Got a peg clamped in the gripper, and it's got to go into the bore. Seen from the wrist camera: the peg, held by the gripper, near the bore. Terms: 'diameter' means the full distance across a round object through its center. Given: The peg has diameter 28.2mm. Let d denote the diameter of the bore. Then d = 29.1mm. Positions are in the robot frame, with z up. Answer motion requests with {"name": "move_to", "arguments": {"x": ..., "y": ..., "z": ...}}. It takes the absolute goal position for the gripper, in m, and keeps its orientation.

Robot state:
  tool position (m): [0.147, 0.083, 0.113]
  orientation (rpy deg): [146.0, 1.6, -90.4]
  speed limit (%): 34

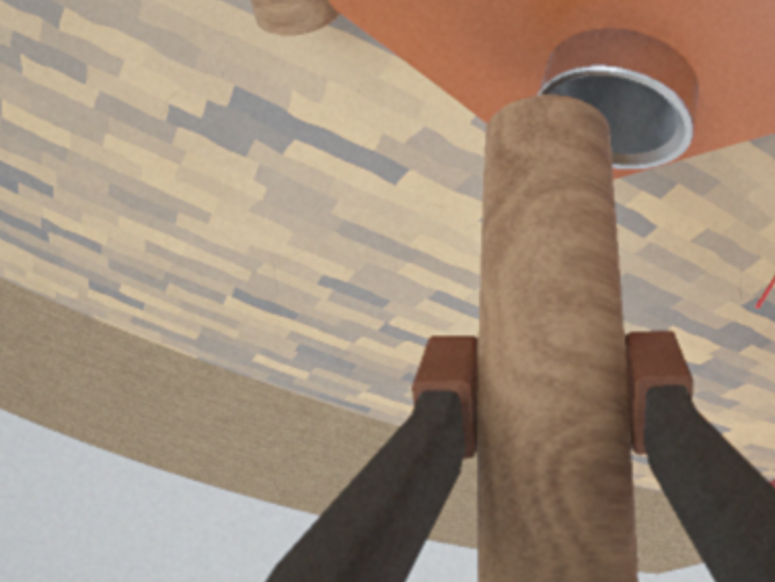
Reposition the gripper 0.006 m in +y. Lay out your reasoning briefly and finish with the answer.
Now at [0.147, 0.083, 0.113]
Move by [0.000, 0.006, 0.000]
x: 0.147 + 0.000 = 0.147
y: 0.083 + 0.006 = 0.089
z: 0.113 + 0.000 = 0.113
Answer: {"name": "move_to", "arguments": {"x": 0.147, "y": 0.089, "z": 0.113}}
